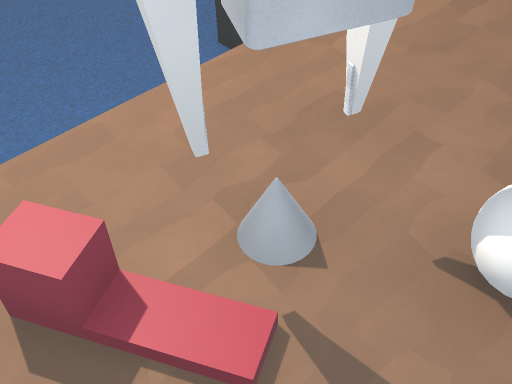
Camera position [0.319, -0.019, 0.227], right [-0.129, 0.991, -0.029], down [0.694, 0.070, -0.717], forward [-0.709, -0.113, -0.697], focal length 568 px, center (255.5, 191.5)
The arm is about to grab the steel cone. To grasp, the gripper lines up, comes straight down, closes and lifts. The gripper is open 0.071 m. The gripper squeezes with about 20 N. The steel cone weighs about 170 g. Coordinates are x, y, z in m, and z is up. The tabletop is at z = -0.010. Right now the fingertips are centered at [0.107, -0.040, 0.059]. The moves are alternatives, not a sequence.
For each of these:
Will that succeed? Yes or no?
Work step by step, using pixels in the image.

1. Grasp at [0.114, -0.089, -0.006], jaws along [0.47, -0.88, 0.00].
Open fingertips: [126, 245] and [250, 209]
Their height above the table: 0.004 m
Way in: a finger hits the steel cone at [262, 202].
Answer: No

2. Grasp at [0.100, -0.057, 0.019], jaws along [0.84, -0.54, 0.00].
Open fingertips: [202, 219] and [288, 148]
Their height above the table: 0.029 m
Way in: clear.
Between the pads: nothing. They close 0.010 m to the side of it.
Answer: No
